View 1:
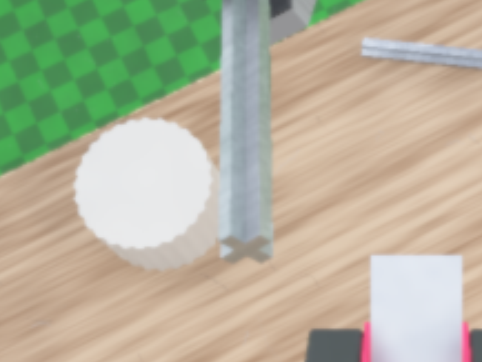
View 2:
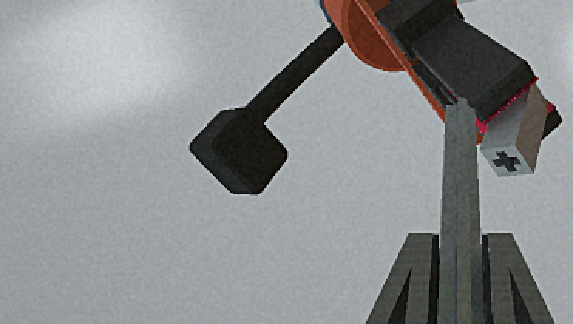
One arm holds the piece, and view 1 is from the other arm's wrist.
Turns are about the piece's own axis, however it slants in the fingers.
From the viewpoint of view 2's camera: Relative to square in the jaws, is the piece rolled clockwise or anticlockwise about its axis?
Clockwise
